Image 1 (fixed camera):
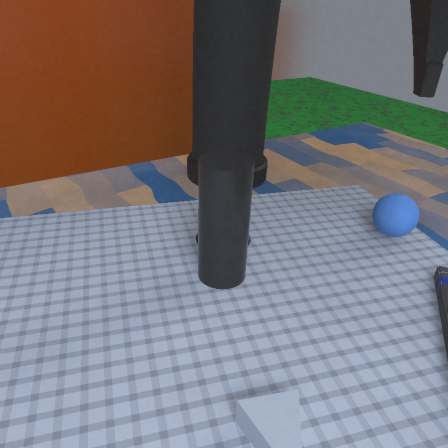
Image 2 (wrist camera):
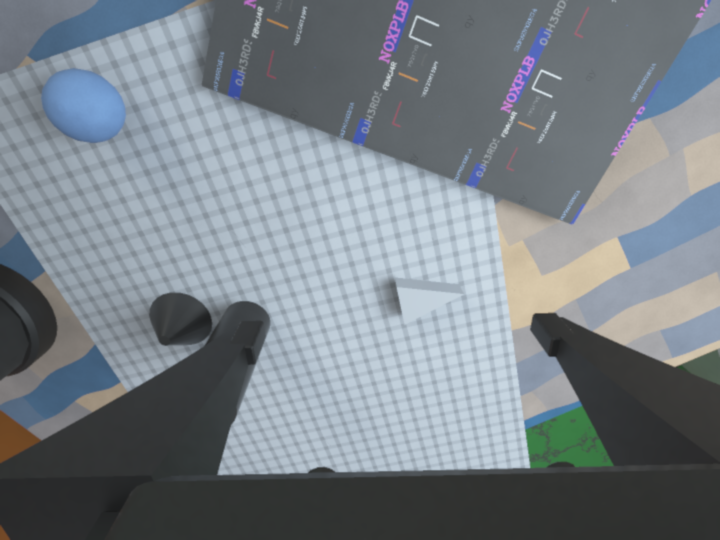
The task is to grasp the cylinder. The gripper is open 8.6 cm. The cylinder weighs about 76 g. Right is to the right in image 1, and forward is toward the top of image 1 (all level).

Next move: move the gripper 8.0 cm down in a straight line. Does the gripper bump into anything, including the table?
No
